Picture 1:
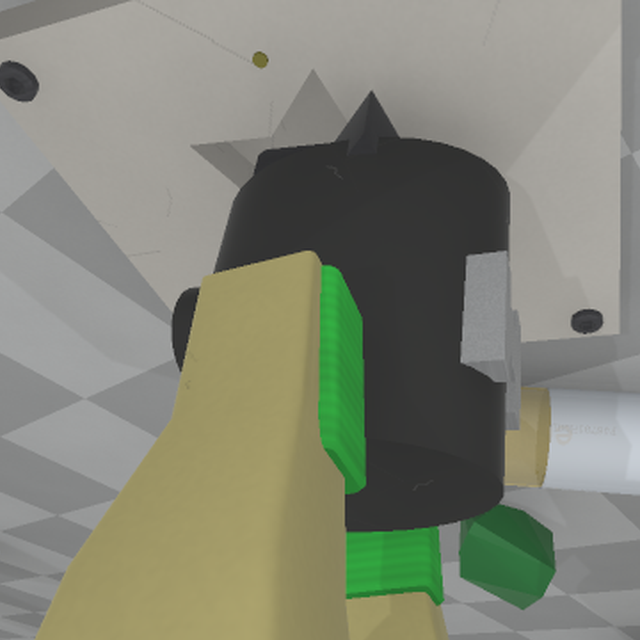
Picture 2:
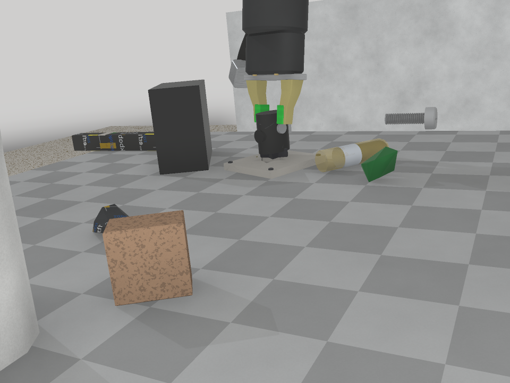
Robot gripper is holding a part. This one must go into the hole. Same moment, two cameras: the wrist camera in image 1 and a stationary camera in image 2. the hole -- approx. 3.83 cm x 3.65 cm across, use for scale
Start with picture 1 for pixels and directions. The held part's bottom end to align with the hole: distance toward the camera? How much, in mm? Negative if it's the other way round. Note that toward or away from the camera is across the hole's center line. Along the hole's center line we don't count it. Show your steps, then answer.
Picture 1: tip at (368, 184), hole at (318, 188)
Picture 2: tip at (274, 156), hole at (269, 158)
Let g be the gap along the axis, d the offset away from picture 1's camera, and s the offset to the right in picture 1
s ≈ 7.3 mm
In picture 1 it looks -2.2 mm out along the axis: 0.69 g + 0.72 d - 0.03 s = -2.2
In picture 2 it looks 2.5 mm out along the axis: 0.98 g - 0.2 d + 0.06 s = 2.5
Solving: g = 1.3 mm, d = -4.0 mm
Answer: -4.0
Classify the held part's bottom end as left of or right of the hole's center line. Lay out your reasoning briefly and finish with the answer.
Tip at (368, 184), hole at (318, 188)
Gap along the axis ≈ 1.3 mm
Pushed straight in, it lands at (369, 178)
Its miss has a component of 48.4 px right
Scale that way ≈ 6.6 px/mm
Offset = 48.4 / 6.6 = 7.3 mm
Answer: right
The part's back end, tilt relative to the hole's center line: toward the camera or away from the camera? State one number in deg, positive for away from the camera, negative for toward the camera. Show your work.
Tip at (368, 184)
20 mm back along its center line: (352, 289)
If it were straight, that would be at (352, 289)
The difference has a component of 0.0 px away from the camera
At about 4.78 px/mm, that's 0.0 / 4.78 = 0.0 mm
Its back end leans asin(0.0 / 20) = 0° that way
Answer: 0
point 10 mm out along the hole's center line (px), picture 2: (269, 150)
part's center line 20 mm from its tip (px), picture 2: (273, 138)
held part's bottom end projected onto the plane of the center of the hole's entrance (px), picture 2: (275, 157)
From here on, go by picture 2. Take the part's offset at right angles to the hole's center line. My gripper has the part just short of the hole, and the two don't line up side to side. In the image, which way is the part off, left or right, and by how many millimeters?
Right, 5.9 mm
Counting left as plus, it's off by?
-5.9 mm
